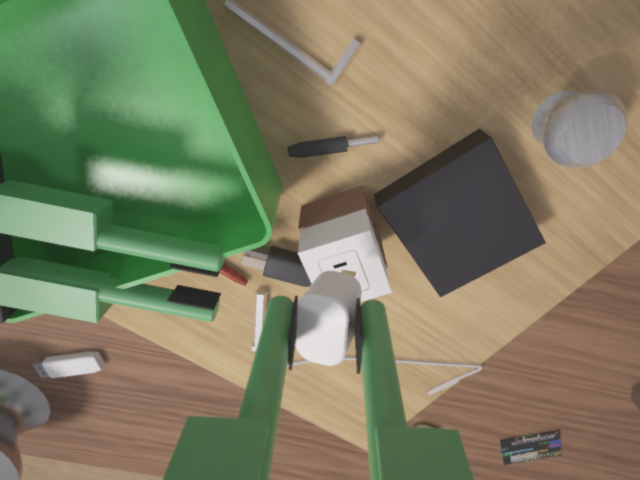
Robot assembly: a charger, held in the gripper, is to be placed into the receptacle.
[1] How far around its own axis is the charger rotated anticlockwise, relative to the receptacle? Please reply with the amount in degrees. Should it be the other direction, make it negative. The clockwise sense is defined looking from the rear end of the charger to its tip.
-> -21.7

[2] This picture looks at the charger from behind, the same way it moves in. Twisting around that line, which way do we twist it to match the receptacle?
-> Counterclockwise.

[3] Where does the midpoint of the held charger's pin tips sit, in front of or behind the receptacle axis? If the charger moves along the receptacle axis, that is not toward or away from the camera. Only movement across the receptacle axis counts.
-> In front

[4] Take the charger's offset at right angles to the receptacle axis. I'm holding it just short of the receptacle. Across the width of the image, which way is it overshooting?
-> To the right.

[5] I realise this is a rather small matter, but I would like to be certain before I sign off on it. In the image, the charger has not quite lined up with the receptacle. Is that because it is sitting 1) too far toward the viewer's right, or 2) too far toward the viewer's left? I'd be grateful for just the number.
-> 1

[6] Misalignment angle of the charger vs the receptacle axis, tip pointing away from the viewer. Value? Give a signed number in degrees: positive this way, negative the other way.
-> 10.1

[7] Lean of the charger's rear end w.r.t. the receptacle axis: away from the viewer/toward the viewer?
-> Toward

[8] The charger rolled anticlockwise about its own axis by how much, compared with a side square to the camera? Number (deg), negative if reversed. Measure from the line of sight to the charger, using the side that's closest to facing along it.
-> 23.0

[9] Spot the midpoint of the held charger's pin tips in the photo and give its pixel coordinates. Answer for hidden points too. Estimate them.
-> [348, 284]

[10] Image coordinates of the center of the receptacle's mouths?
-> [344, 275]

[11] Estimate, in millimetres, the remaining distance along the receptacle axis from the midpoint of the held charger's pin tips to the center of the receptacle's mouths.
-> 20.8 mm

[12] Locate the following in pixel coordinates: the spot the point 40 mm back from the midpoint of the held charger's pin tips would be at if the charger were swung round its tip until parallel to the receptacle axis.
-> [353, 345]

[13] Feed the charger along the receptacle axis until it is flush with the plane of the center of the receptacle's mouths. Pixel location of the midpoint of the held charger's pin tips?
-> [346, 260]

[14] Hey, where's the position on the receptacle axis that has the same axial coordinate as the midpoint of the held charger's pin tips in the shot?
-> [345, 299]
